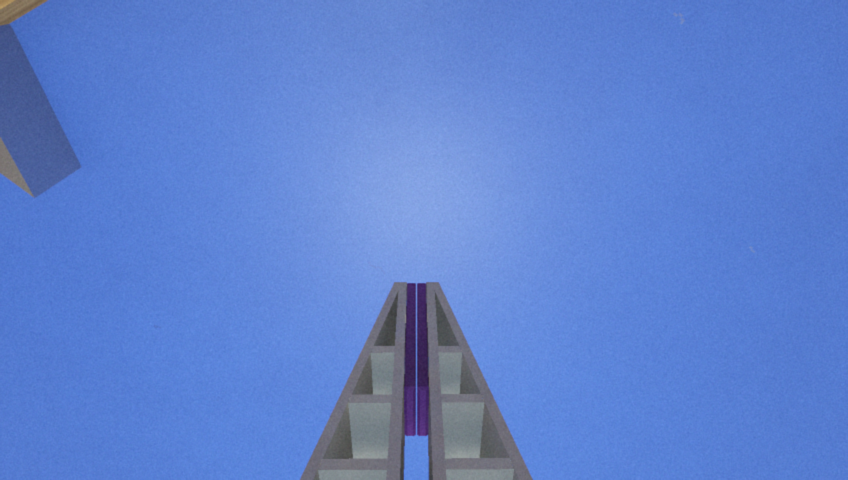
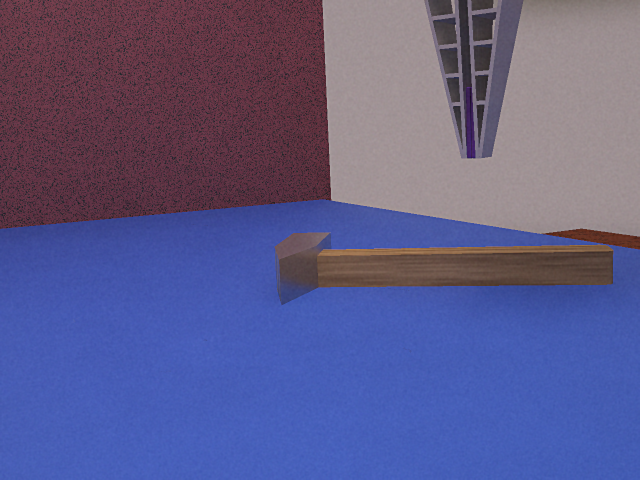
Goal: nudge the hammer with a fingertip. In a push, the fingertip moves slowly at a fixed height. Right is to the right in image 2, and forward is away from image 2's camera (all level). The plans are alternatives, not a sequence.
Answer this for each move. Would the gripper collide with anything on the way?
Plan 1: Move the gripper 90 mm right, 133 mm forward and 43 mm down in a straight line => No.
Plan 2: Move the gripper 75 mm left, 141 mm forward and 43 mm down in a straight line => No.
